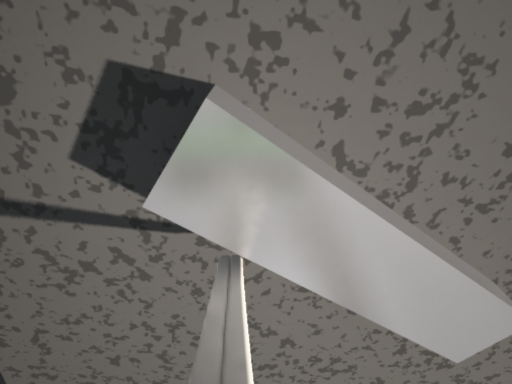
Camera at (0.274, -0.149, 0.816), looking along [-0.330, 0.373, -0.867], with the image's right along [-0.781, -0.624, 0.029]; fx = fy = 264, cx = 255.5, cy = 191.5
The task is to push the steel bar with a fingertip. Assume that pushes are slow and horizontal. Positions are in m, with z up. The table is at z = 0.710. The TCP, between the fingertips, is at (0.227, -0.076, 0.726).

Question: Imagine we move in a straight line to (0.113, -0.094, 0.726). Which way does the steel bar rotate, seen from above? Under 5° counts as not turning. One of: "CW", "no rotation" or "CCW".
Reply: no rotation
